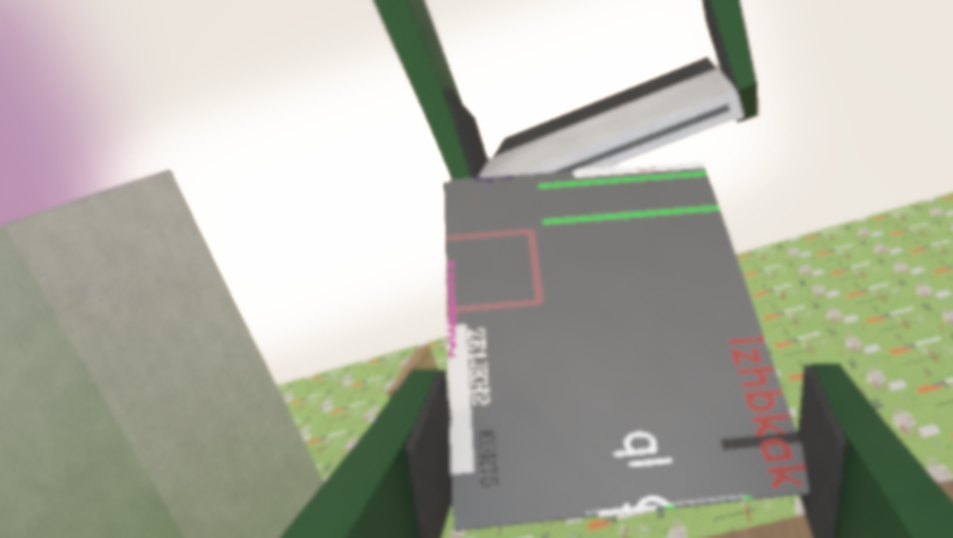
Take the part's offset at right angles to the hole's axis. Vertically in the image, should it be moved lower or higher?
Higher
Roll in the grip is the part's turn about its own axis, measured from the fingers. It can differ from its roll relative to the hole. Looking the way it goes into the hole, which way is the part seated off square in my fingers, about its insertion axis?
Clockwise
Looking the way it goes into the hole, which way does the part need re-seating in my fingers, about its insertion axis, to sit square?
Counterclockwise
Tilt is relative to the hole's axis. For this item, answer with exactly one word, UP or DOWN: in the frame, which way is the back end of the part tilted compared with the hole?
DOWN
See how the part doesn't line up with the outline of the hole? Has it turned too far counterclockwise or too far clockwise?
clockwise
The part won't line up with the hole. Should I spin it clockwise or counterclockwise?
Spin it 19° counterclockwise.
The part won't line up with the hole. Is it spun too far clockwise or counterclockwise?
It's spun 19° too far clockwise.
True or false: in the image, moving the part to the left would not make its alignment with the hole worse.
False
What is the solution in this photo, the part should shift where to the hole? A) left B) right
B
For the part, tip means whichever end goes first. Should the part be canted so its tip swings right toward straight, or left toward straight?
Right
